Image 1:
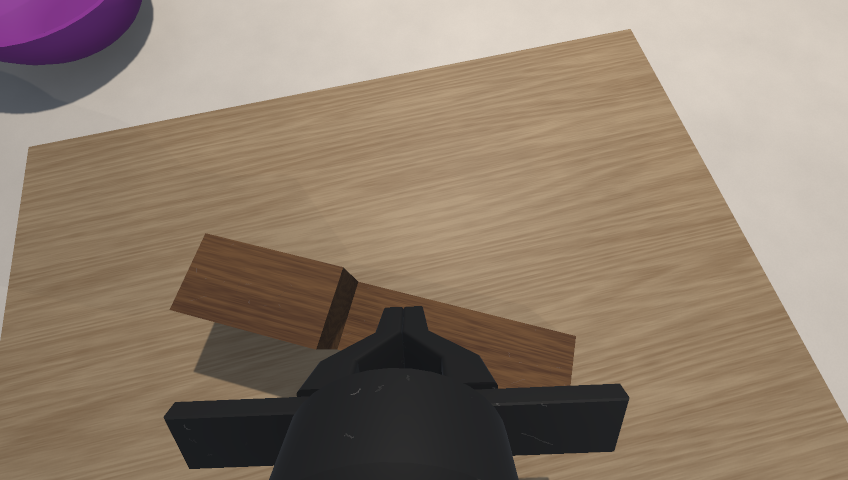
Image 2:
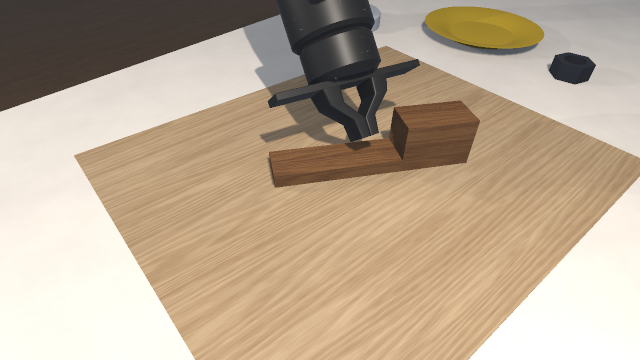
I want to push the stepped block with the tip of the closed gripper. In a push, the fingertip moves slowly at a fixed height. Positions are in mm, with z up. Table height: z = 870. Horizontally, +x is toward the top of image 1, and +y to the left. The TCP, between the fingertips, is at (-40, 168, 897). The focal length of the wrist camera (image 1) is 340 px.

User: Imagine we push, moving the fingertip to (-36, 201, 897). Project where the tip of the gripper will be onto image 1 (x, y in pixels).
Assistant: (329, 318)

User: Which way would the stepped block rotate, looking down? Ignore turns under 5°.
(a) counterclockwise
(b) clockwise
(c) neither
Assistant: c

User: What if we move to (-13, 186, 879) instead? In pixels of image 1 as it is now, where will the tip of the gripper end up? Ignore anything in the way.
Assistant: (372, 275)

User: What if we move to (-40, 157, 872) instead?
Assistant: (430, 330)
